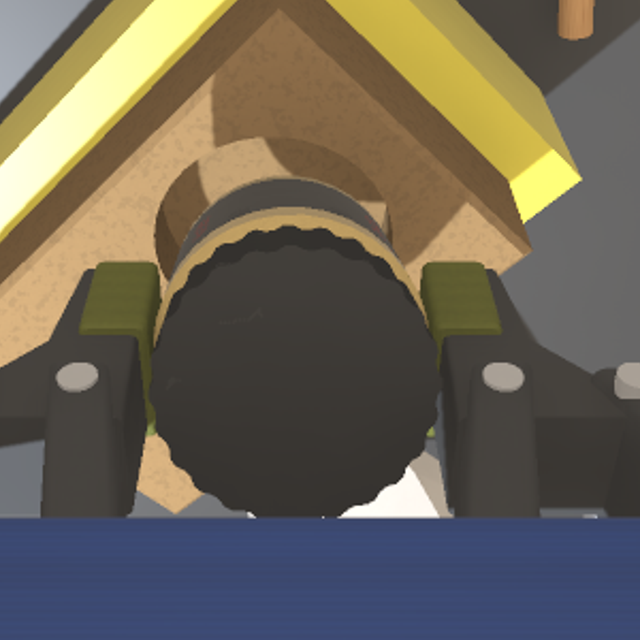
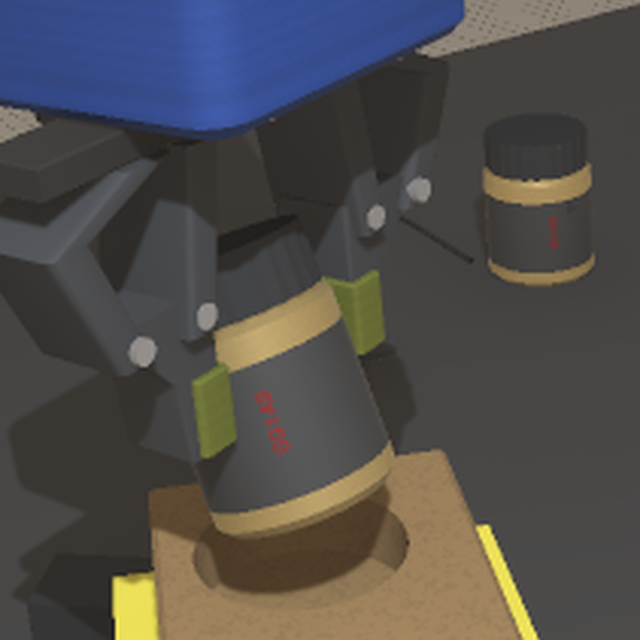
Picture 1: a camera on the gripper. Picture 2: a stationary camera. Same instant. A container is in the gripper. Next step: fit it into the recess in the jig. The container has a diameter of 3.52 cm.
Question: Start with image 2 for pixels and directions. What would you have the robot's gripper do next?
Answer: Swing the container's rear end 14.7 deg to the right and 15.6 deg toward the viewer, pivoting on its leading end. Move the container 2 mm to the left. Then guide it straight in.
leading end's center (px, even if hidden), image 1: (285, 282)
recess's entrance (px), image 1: (273, 243)
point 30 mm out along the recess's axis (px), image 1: (270, 358)
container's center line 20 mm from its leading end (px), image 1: (288, 316)
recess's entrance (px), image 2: (300, 547)
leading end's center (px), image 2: (308, 500)
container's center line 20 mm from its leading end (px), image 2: (270, 398)
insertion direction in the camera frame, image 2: [0.10, 0.94, 0.31]
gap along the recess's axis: 9 mm
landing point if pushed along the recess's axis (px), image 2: (313, 544)
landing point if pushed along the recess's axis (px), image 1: (285, 251)
